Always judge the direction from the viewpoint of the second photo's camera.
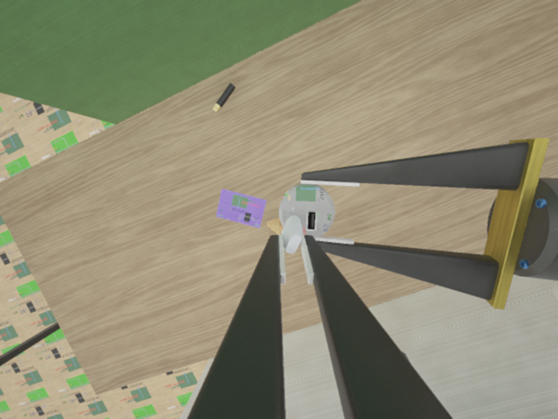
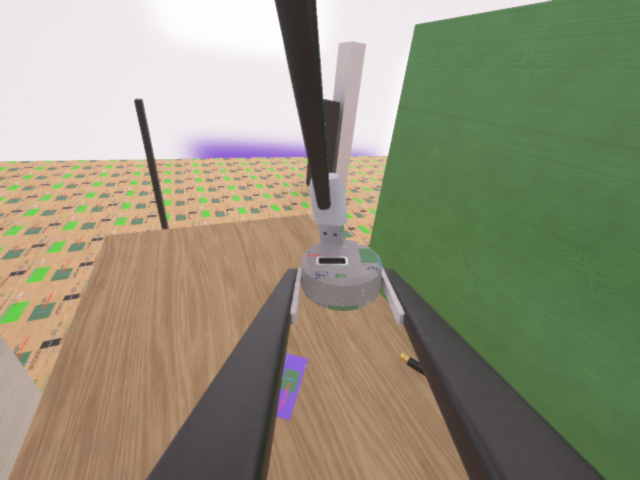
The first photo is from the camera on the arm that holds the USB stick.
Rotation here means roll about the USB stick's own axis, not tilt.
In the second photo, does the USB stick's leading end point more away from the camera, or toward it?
away

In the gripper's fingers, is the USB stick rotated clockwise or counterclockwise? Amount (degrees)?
clockwise, 22.5 degrees

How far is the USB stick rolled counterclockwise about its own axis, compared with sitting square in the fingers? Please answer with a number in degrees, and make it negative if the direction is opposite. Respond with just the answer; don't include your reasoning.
-22.5

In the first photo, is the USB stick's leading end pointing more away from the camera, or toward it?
away
